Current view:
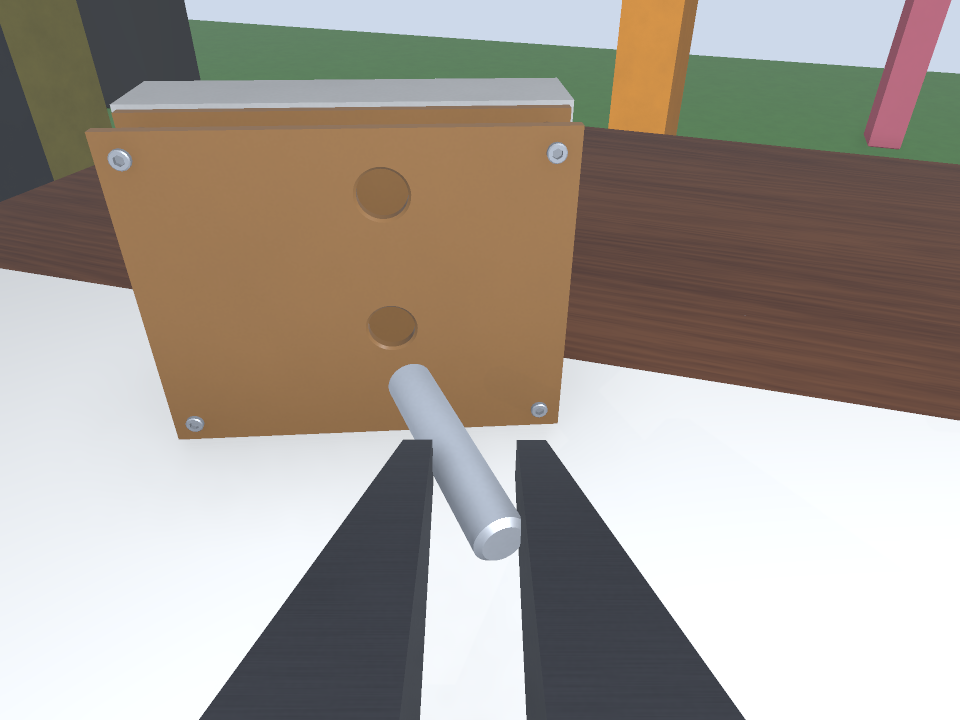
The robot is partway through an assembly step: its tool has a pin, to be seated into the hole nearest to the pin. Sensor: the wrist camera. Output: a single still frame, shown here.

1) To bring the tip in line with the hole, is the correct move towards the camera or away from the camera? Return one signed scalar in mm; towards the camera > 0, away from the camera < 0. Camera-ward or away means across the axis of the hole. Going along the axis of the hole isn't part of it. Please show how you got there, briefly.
Tip at [408, 379], hole at [391, 328]
Gap along the axis ≈ 22.6 mm
Pushed straight in, it lands at [409, 326]
Its miss has a component of 3.0 px towards the camera
Scale that way ≈ 3.52 px/mm
Offset = 3.0 / 3.52 = 0.9 mm
Final answer: -0.9
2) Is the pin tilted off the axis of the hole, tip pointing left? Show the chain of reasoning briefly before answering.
Tip at [408, 379]
30 mm back along its center line: [459, 468]
If it were straight, that would be at [406, 476]
The difference has a component of 52.9 px right
At about 5.49 px/mm, that's 52.9 / 5.49 = 9.6 mm
Its back end leans asin(9.6 / 30) = 19° that way, so its tip points left
Final answer: yes
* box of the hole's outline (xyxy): [368, 308, 415, 347]
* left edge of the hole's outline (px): [368, 327]
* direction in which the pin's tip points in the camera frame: [-0.39, -0.52, 0.76]
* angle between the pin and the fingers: 23 deg
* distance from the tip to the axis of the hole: 4.3 mm
